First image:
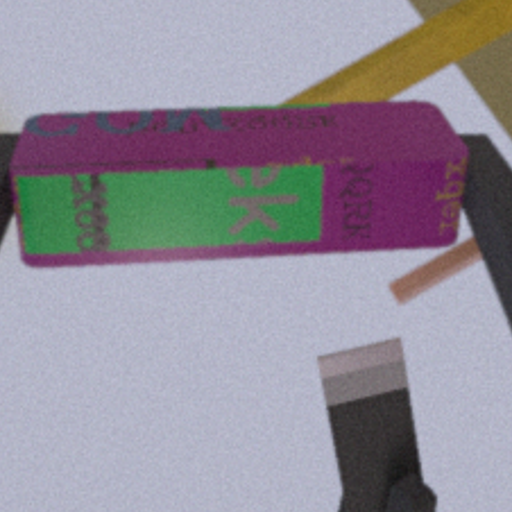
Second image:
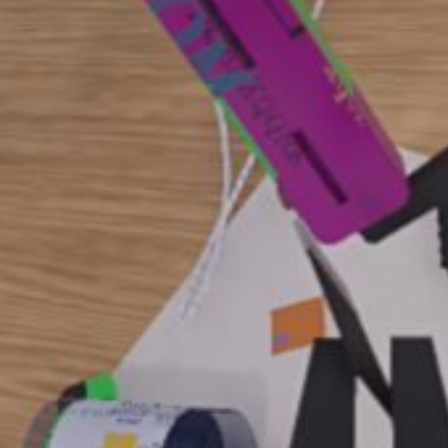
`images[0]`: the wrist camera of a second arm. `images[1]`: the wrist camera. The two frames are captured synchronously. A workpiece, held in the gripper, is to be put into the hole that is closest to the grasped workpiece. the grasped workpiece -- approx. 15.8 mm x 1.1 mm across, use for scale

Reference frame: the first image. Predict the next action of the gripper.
Swing the workpiece's rear end 12° left and 6° away from the camera, pivoting on its tip. Turn it 2° counterclockwise, as seen from its rear end. Move the workpiece 3 mm left and 2 mm toward the camera. Then push it straight in.
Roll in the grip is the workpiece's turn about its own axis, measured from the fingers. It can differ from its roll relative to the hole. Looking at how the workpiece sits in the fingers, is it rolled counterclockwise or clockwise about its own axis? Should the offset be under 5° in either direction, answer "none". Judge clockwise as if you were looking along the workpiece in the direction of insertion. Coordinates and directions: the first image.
counterclockwise
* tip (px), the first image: [359, 348]
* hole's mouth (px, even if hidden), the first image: [352, 212]
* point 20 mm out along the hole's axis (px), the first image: [346, 309]
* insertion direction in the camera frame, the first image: [0.01, -0.92, -0.40]
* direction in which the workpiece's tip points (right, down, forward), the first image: [-0.18, -0.94, -0.28]
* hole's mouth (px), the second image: [320, 168]
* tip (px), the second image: [320, 254]
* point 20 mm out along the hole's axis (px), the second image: [318, 209]
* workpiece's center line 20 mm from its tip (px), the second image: [347, 319]
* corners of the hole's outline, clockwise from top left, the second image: [291, 135], [300, 129], [349, 201], [339, 206]
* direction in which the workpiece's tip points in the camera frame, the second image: [-0.26, -0.49, 0.83]
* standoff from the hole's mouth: 30 mm
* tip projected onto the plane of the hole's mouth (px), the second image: [322, 186]
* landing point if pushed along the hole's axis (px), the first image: [369, 206]
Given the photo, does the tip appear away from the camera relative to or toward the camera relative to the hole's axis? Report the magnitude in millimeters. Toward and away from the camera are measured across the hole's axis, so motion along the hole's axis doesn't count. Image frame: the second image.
away, 4 mm
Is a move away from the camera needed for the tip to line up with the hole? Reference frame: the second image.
no
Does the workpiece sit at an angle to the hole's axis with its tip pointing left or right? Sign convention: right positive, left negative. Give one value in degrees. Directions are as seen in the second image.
-13
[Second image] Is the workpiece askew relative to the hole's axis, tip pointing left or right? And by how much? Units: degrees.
left, 13°
